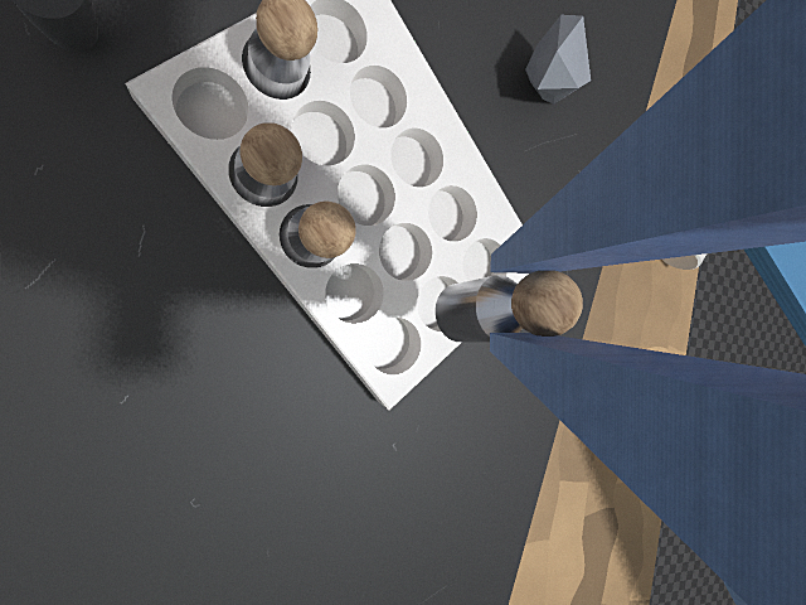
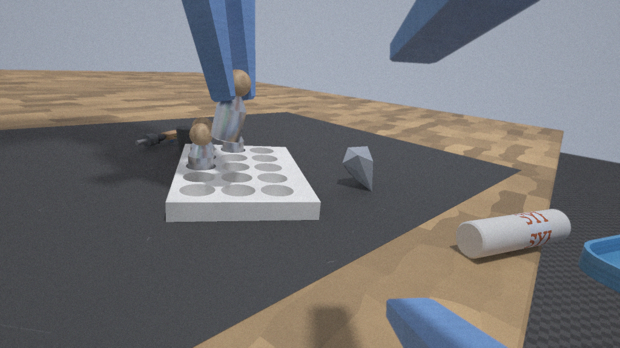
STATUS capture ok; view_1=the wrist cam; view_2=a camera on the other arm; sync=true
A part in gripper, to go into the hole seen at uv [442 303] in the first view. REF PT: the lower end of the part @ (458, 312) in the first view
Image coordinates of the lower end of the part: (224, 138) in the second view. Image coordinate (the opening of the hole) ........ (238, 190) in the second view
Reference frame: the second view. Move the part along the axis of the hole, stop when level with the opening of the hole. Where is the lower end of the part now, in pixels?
(223, 186)

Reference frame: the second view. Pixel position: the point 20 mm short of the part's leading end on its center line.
(232, 107)

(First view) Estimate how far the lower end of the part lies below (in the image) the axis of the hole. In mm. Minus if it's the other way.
2

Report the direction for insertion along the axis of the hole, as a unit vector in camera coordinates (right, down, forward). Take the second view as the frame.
[-0.09, 0.95, 0.30]

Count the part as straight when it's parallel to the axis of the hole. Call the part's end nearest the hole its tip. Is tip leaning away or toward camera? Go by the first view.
toward

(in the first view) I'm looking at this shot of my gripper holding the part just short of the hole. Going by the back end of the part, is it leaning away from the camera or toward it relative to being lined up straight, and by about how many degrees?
Away from the camera, 6°

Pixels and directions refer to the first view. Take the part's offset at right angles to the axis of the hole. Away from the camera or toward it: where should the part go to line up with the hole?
Away from it

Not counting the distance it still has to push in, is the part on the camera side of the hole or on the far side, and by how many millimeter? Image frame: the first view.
On the camera side, 11 mm.

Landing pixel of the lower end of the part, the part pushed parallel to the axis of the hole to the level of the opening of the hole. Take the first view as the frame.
(416, 305)

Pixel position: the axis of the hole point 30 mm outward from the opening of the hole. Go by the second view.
(240, 144)

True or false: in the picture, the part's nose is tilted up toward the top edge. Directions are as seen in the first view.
False

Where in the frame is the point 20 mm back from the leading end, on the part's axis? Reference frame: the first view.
(503, 307)

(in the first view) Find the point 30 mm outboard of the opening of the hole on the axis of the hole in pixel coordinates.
(485, 310)

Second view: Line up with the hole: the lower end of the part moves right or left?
Right
